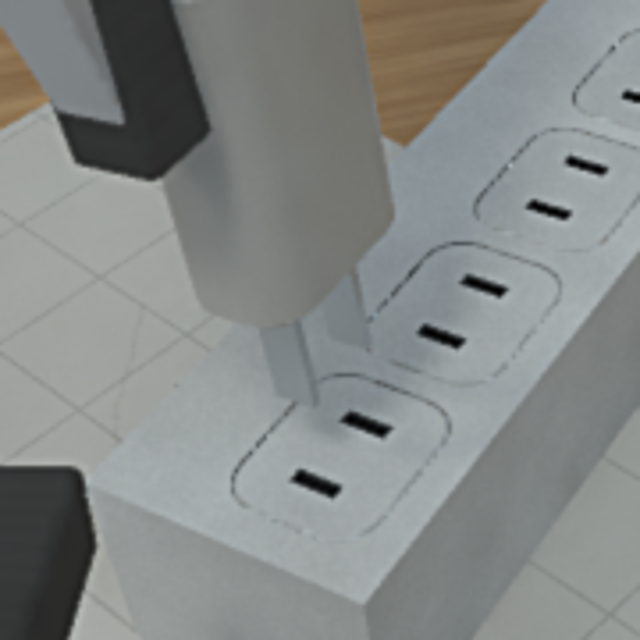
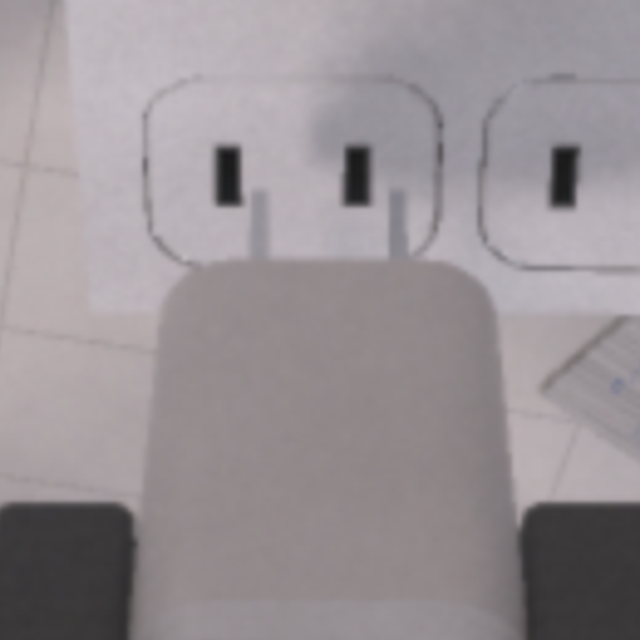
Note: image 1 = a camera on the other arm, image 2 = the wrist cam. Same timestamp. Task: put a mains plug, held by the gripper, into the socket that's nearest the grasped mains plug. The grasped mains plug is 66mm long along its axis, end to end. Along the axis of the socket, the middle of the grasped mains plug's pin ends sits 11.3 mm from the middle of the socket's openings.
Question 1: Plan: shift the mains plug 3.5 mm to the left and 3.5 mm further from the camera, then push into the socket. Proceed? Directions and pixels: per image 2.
Not yet. Swing the mains plug's rear end 4 degrees further from the camera, pivoting on its tip. Then make that move, and slide it straight in.
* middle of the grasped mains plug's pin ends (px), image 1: (325, 371)
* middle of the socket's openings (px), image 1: (341, 453)
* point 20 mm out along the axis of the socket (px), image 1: (324, 348)
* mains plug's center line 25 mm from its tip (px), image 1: (290, 222)
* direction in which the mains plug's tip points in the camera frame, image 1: [0.10, 0.67, 0.74]
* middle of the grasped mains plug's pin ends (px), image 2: (328, 215)
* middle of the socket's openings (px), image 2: (292, 175)
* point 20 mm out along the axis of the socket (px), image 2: (290, 300)
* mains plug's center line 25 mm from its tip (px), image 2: (328, 372)
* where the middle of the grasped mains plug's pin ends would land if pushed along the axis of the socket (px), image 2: (328, 147)
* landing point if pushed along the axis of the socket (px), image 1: (335, 429)
